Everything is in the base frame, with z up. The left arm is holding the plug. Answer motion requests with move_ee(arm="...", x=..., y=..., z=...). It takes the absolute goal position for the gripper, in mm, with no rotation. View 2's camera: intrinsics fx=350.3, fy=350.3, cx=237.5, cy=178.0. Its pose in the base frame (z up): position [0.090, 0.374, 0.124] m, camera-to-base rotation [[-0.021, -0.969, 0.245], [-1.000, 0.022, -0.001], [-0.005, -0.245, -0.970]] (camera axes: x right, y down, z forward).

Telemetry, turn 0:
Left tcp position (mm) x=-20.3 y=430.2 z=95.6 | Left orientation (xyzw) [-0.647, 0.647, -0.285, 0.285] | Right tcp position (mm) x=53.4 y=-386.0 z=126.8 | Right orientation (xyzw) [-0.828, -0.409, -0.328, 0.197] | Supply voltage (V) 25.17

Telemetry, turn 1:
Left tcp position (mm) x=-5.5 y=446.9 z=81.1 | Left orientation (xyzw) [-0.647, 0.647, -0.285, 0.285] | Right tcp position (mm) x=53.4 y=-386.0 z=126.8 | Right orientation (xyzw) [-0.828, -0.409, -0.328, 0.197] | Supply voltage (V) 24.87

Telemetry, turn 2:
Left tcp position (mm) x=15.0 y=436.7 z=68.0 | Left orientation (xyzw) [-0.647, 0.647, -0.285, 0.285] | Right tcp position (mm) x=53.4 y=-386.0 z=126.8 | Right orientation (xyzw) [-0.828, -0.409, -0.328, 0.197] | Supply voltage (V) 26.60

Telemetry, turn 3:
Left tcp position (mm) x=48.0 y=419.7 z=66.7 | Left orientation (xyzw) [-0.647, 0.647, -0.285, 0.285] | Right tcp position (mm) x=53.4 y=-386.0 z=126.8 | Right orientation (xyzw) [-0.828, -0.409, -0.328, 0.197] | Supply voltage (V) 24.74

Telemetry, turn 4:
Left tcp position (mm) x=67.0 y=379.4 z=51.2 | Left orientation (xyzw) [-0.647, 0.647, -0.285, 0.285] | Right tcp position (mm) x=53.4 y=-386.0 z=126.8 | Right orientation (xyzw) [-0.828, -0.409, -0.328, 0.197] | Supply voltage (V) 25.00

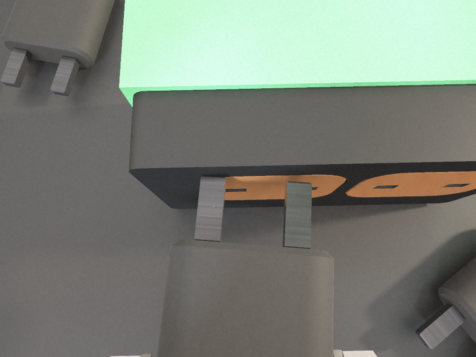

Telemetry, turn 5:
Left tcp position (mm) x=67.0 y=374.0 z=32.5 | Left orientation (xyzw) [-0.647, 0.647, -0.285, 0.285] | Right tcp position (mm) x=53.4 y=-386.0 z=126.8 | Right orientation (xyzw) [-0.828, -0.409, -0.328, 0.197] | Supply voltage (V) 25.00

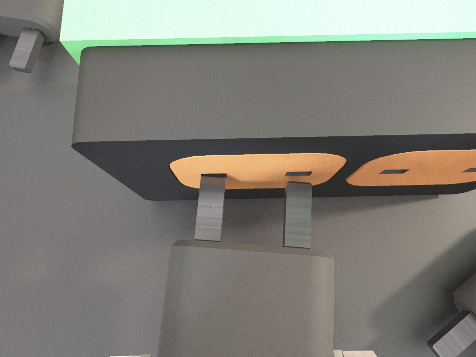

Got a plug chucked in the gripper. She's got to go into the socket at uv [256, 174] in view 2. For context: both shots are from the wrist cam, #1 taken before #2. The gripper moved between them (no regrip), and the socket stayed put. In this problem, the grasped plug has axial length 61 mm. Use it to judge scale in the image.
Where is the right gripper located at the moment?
x=53.4 y=-386.0 z=126.8
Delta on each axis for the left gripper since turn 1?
x=72.5 y=-72.9 z=-48.6
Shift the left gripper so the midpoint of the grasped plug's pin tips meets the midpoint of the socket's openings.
move_ee(arm="left", x=68.5, y=373.9, z=32.4)
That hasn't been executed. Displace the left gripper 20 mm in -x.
move_ee(arm="left", x=47.0, y=374.0, z=32.5)
